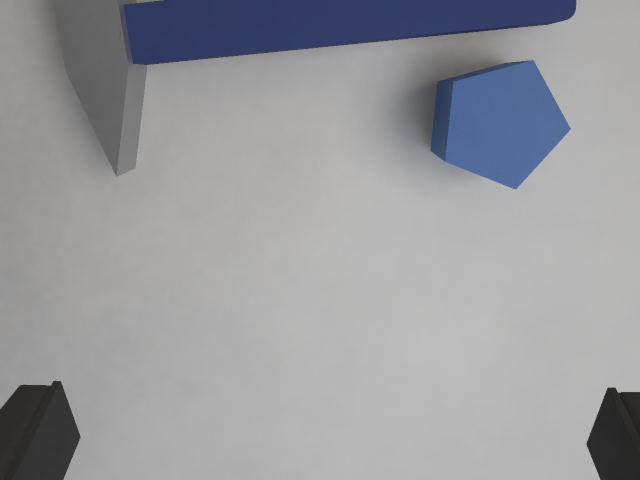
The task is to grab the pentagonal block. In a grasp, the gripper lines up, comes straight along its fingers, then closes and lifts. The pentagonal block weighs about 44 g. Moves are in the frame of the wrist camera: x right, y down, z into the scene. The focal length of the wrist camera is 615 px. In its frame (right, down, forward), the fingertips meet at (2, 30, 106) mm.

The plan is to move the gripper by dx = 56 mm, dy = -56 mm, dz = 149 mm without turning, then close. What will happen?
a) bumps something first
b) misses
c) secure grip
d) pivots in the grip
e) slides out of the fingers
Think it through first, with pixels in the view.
Open fingertips: (352, 174) and (570, 175)
Their height above the table: 7 mm
Way in: clear.
The fingers overlap it by 22 mm from their tips.
They meet a corner or a slope.
That's too steep for friction to hold.
Answer: e

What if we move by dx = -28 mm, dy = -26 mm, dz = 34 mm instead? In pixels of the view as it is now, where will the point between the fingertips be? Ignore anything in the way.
(205, 254)
